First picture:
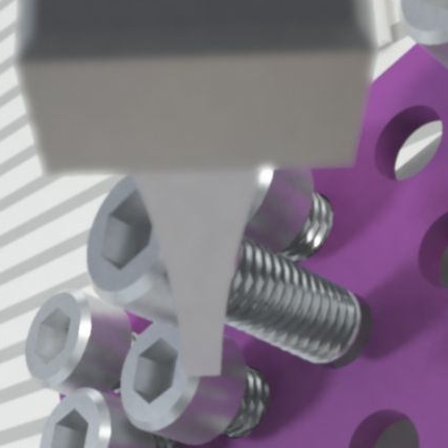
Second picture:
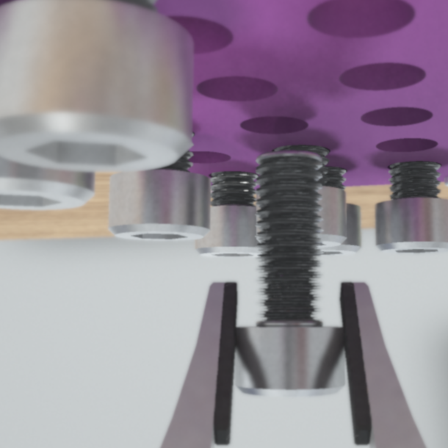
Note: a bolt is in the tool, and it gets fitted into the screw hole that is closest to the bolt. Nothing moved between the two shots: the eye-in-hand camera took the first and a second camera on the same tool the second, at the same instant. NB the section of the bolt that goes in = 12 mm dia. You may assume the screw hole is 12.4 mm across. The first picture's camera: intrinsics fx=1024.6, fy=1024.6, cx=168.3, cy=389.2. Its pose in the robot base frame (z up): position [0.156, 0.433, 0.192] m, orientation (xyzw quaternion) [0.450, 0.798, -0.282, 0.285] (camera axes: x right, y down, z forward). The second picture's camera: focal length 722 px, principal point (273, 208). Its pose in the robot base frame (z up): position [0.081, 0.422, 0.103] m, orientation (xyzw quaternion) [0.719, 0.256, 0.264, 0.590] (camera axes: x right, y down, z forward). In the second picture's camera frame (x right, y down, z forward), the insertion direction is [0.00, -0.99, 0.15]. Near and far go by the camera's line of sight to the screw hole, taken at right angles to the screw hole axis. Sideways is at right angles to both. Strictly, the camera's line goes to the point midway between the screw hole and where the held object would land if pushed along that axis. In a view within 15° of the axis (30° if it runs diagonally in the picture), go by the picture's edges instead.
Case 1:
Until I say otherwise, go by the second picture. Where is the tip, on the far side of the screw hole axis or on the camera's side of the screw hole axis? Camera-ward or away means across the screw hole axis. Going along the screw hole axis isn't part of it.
Camera's side
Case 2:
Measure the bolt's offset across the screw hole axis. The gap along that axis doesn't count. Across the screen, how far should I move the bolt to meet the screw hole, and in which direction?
2.6 mm to the left
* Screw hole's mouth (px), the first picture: (339, 330)
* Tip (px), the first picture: (330, 326)
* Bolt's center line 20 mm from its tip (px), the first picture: (238, 282)
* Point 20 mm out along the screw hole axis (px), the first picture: (252, 289)
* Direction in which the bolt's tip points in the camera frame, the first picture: [0.73, 0.26, 0.64]
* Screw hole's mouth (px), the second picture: (274, 125)
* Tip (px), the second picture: (288, 157)
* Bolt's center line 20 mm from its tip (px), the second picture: (289, 271)
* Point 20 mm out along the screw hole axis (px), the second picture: (274, 235)
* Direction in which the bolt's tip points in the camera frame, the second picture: [0.00, -0.99, 0.15]
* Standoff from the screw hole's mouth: 6.5 mm
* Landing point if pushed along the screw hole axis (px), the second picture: (288, 120)
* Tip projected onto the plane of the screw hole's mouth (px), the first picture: (357, 339)
